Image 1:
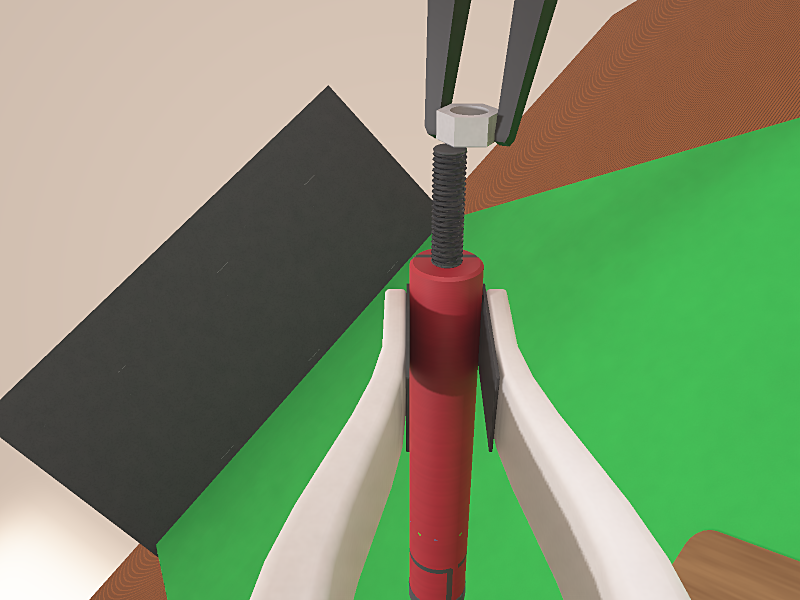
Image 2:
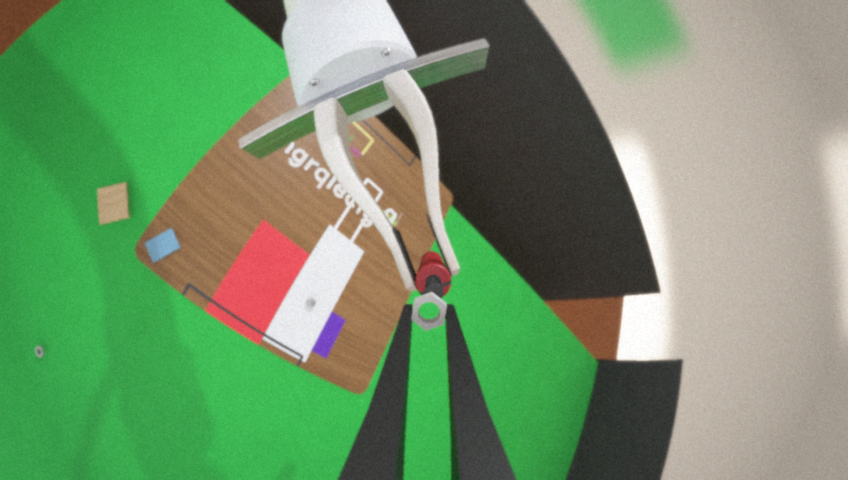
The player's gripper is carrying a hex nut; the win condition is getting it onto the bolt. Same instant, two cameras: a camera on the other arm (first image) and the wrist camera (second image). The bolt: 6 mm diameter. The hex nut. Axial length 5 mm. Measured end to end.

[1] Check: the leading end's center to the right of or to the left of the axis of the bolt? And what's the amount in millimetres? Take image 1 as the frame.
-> 3.0 mm right

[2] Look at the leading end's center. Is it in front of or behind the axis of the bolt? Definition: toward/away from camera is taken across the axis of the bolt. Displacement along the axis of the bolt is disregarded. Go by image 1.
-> behind

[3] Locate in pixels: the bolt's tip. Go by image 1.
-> [450, 147]

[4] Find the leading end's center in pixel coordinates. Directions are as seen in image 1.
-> [468, 140]

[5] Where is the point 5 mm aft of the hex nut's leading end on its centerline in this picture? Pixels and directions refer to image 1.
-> [469, 110]

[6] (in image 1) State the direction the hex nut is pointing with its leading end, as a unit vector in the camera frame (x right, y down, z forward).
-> [0.00, 0.87, 0.49]

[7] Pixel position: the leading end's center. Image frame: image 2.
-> [429, 308]

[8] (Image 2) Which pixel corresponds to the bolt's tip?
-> [434, 292]

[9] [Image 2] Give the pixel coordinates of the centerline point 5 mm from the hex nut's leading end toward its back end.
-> [428, 312]

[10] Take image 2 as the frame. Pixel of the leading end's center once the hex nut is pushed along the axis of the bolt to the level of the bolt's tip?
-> [429, 308]

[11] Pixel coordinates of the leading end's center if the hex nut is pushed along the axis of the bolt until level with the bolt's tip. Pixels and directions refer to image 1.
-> [468, 140]

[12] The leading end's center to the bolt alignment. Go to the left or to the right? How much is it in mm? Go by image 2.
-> 1.6 mm right

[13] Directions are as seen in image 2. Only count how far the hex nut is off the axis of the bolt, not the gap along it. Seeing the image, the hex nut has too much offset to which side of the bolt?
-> The left
